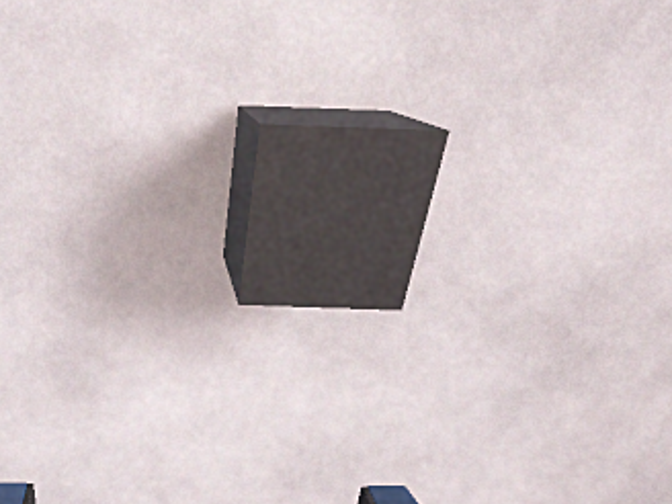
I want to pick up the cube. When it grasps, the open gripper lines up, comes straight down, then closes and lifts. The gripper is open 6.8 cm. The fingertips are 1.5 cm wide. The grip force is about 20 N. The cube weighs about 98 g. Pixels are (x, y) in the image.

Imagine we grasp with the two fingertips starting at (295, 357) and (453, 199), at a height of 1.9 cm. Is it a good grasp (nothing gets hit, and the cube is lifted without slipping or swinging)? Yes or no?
No
